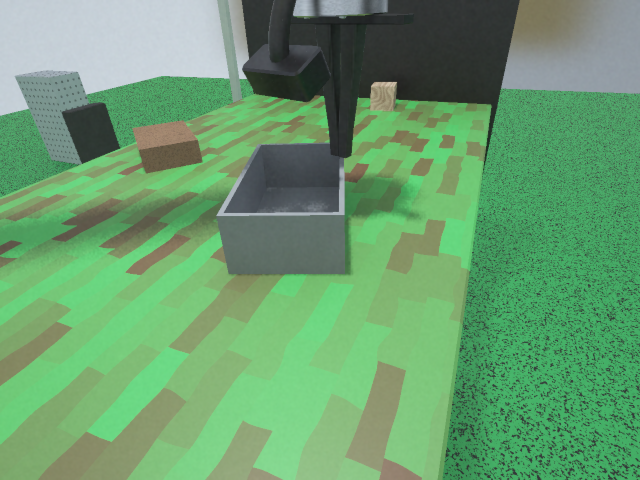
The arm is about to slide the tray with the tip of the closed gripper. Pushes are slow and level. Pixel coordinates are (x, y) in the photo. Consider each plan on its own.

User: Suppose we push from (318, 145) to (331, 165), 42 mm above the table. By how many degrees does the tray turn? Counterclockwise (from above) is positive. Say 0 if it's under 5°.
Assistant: -18

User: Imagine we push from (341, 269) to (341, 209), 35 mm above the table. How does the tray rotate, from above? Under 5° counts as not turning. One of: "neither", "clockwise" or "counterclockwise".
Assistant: counterclockwise

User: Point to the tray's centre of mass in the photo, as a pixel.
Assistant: (295, 205)

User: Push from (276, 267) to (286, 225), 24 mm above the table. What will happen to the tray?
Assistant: It slides along with almost no turn.

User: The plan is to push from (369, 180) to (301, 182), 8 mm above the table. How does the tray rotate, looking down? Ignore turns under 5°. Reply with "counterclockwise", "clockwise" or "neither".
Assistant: counterclockwise

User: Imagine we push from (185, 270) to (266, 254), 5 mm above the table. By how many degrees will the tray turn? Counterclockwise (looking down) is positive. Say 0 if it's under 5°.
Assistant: 20
